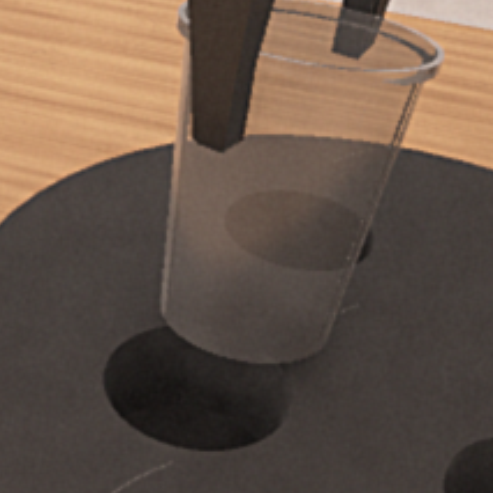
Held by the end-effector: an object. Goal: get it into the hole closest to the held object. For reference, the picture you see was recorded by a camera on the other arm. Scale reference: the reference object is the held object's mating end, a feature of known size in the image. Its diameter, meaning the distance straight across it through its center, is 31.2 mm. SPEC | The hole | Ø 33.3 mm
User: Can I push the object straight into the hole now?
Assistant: No. Swing the object's rear end 6° closer to the camera, pivoting on its leading end. Shift the object 6.0 mm left and 16.0 mm closer to the camera. Then slide it straight in.
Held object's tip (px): [244, 315]
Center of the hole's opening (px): [197, 383]
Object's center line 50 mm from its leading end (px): [308, 37]
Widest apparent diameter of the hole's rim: 190 px
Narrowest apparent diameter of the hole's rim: 123 px
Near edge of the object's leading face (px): [237, 359]
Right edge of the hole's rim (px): [292, 400]
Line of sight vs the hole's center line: 49°
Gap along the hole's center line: 4.6 mm
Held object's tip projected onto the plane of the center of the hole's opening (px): [240, 334]
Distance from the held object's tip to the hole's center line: 17.1 mm
